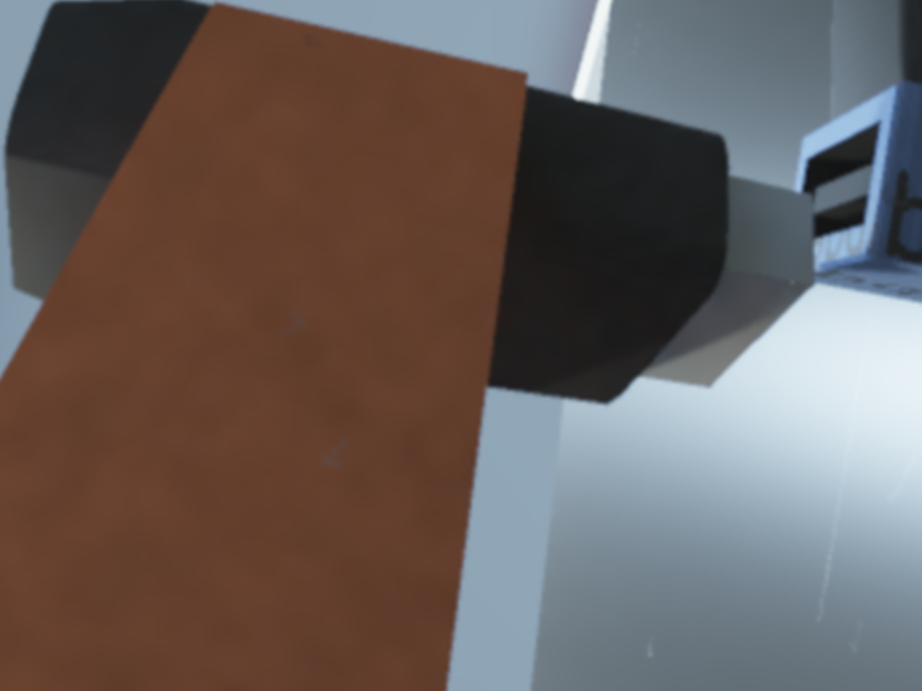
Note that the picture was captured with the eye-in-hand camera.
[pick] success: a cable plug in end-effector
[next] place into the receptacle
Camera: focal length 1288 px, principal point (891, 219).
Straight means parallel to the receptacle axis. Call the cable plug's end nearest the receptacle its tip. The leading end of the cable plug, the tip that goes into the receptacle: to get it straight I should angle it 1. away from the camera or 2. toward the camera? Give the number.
2

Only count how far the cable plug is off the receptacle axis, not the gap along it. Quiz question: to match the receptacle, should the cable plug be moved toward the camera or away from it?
Away from it

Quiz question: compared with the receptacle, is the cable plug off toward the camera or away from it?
Toward it

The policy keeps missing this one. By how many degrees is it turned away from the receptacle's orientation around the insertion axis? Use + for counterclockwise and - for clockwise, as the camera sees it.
24.0°

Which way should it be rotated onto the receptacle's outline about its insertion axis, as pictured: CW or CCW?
CW

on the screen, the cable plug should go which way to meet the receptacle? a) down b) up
b

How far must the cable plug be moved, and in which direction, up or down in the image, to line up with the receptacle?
9.7 mm up
